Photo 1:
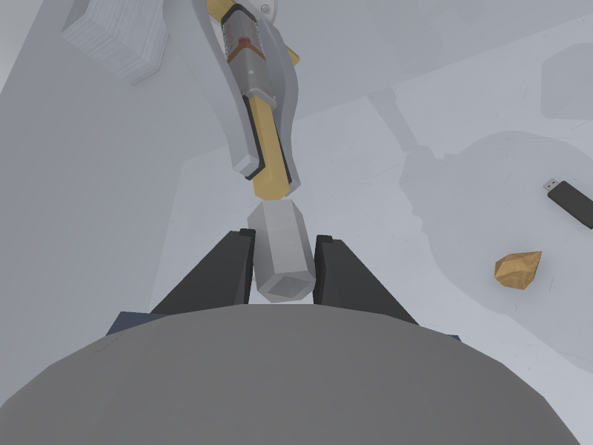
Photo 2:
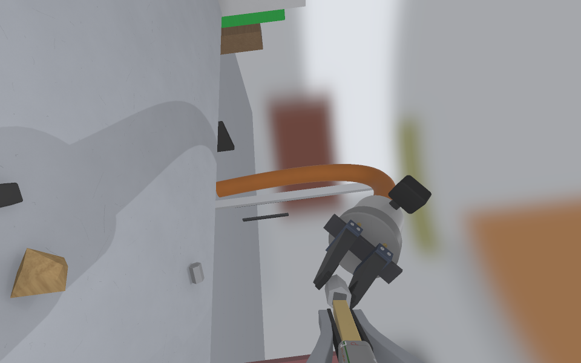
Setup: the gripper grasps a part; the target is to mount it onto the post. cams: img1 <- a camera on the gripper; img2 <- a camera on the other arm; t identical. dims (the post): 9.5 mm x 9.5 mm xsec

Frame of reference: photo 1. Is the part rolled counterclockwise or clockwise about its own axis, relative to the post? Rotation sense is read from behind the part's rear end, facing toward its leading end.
counterclockwise

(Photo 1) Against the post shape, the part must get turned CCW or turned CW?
CW

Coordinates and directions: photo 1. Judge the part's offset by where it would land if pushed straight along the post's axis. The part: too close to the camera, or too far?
Too close

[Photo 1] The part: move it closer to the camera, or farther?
Farther
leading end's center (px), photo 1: (274, 215)
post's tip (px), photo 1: (272, 192)
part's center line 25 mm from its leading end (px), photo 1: (286, 277)
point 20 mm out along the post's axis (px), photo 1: (281, 235)
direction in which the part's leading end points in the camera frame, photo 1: [-0.18, -0.76, 0.63]
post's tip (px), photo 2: (339, 307)
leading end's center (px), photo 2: (339, 299)
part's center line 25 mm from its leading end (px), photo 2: (335, 286)
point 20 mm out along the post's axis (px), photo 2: (336, 295)
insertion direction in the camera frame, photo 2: [-0.07, -0.06, -1.00]
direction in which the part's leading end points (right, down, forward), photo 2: [-0.07, -0.06, -1.00]
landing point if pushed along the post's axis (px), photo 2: (341, 307)
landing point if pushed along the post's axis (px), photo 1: (270, 191)
